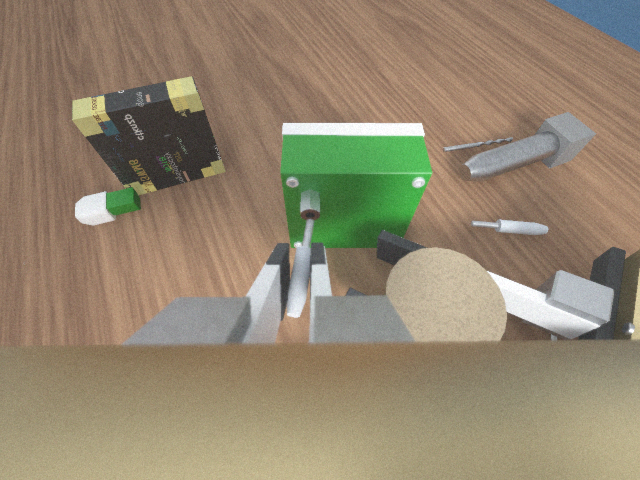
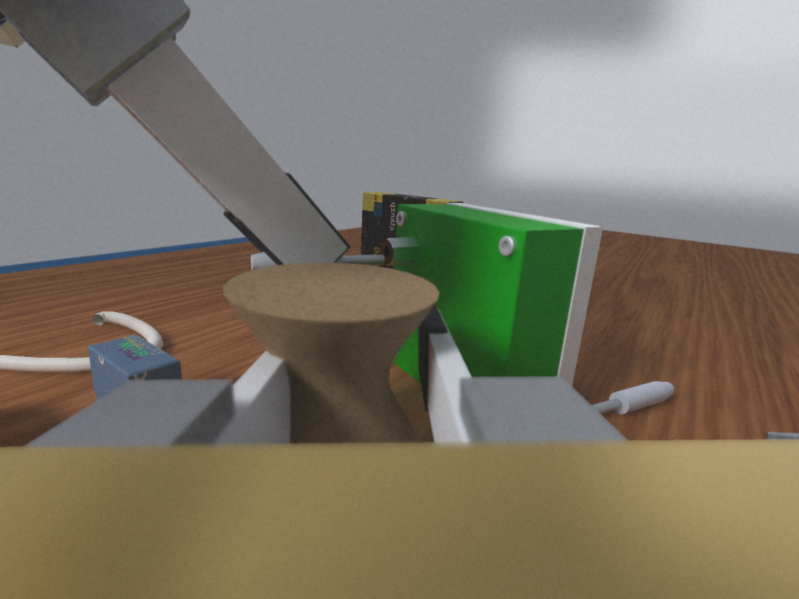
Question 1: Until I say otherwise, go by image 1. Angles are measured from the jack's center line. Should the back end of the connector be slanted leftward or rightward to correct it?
It should be slanted rightward.

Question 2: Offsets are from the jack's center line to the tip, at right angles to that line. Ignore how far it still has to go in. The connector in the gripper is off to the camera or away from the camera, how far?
Away from the camera, 3.0 mm.

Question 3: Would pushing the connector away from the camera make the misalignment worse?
Yes

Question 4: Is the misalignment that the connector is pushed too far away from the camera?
Yes
